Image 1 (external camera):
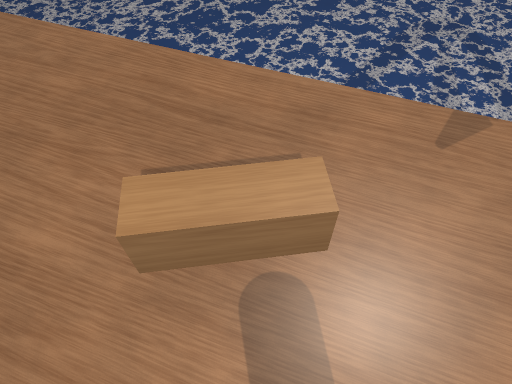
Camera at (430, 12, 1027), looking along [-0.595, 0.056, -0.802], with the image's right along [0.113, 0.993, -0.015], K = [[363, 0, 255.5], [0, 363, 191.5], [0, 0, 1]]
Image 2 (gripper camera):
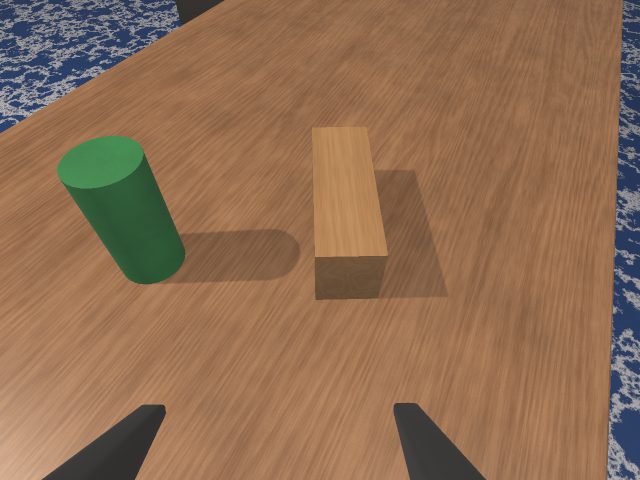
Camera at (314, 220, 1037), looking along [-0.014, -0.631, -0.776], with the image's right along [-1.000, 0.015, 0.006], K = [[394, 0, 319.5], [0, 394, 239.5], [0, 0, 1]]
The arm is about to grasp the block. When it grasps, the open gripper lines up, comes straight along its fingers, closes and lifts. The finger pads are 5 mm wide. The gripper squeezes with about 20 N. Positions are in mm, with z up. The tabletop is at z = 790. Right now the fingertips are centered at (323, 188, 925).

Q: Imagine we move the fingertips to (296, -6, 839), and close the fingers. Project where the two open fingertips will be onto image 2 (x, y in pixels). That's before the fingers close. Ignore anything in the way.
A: (296, 173) and (378, 173)

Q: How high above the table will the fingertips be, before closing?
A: 49 mm

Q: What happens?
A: It's held firmly, and lifts cleanly.

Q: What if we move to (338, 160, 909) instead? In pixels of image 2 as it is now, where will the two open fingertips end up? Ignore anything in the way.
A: (154, 339) and (333, 338)

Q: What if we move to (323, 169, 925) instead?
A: (180, 344) and (385, 343)

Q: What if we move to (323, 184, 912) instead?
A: (180, 411) and (385, 410)

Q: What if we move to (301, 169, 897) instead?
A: (265, 377) and (439, 376)

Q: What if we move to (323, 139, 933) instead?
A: (192, 248) and (378, 248)

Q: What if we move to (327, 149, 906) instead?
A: (195, 315) and (363, 315)

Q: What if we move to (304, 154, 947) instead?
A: (237, 260) and (456, 260)
